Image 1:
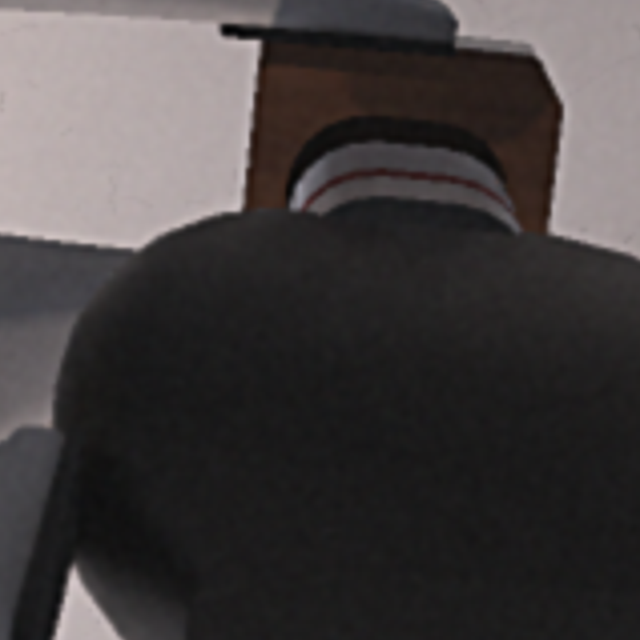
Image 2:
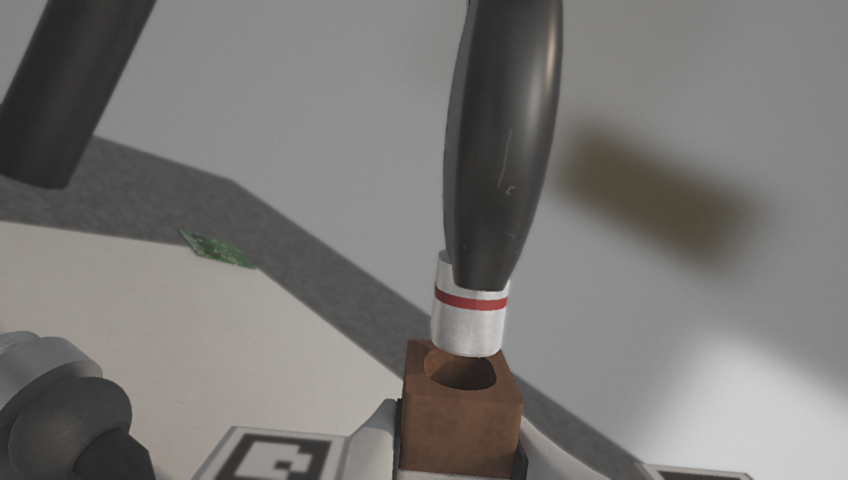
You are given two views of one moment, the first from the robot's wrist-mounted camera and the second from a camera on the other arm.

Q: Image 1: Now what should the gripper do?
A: It's lined up and straight, so guide it straight in.
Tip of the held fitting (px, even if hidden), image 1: [401, 222]
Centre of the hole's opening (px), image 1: [398, 198]
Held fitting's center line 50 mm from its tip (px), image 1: [435, 426]
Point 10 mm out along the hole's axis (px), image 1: [402, 229]
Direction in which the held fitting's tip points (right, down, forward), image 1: [-0.03, -0.13, 0.99]
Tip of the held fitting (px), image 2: [463, 339]
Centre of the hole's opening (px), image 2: [459, 367]
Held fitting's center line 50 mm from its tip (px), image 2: [490, 120]
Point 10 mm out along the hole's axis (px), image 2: [464, 327]
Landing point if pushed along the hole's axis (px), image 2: [460, 367]
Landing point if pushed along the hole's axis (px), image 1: [398, 200]

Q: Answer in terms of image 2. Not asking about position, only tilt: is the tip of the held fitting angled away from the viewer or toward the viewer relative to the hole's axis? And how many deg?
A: 0°
